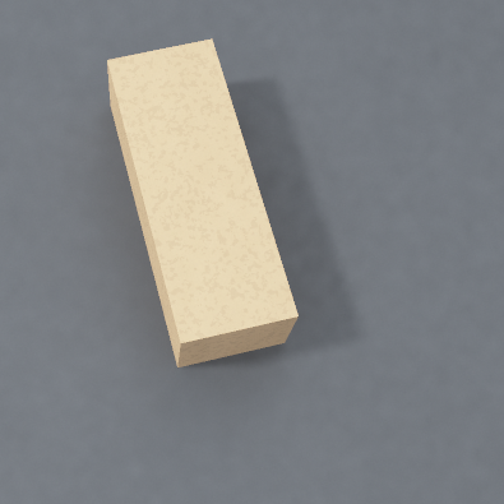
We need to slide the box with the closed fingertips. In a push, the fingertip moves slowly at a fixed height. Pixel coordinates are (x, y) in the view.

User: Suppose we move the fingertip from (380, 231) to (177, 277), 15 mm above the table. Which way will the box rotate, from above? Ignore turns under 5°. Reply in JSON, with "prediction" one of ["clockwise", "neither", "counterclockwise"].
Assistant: {"prediction": "clockwise"}
